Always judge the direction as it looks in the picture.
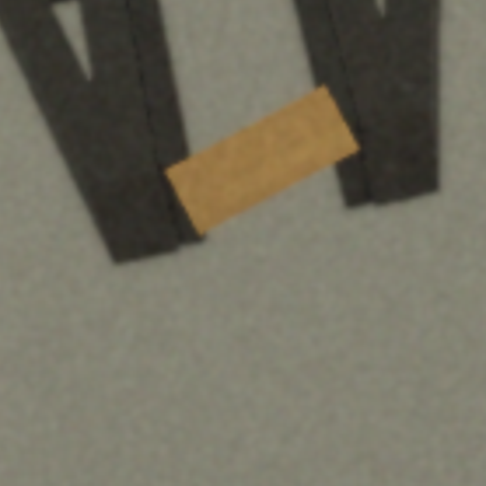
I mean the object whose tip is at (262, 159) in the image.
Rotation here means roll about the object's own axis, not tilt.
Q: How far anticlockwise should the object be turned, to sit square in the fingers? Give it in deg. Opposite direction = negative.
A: -15.6
